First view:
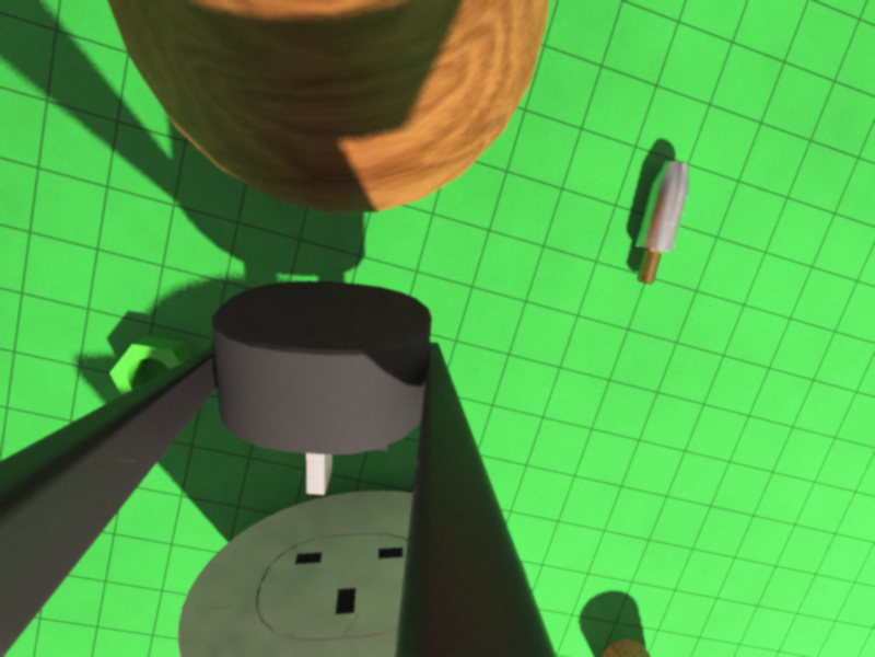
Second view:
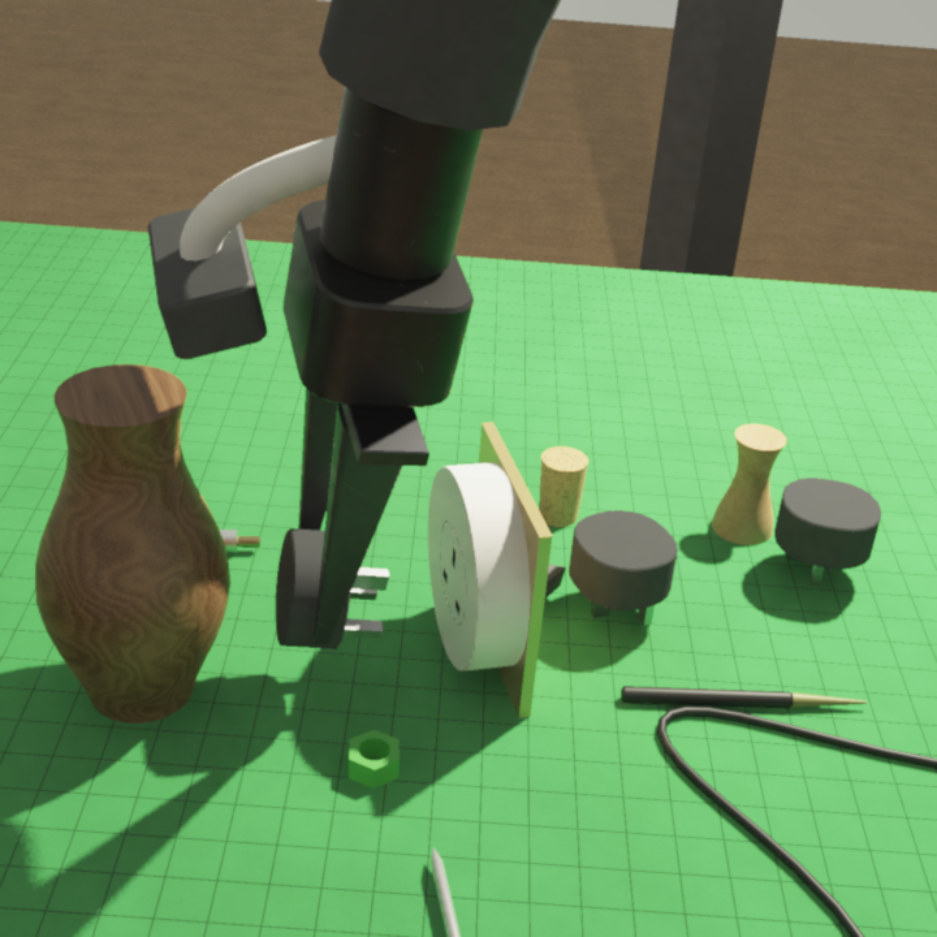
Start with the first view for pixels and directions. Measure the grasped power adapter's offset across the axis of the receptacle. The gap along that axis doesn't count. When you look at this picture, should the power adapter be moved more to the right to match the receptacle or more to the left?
right
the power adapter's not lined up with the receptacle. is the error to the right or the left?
to the left
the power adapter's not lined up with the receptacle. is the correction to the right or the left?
to the right
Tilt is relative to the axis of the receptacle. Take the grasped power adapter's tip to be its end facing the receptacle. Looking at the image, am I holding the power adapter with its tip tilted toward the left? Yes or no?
Yes
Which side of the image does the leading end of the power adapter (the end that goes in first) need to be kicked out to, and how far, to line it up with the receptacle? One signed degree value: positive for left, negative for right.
-2.8°
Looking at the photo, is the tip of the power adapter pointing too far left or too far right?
It's pointing too far left.
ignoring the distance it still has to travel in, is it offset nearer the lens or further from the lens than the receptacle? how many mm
further from the lens, 4.5 mm
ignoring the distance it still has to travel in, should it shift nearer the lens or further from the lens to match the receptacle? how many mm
nearer the lens, 4.5 mm
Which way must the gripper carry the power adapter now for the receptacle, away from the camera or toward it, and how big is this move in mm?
Toward the camera, 4.5 mm.
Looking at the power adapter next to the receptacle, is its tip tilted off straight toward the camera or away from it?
Its tip is tilted off away from the camera.
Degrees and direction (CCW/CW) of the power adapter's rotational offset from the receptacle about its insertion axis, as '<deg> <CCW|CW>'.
7.0 CW
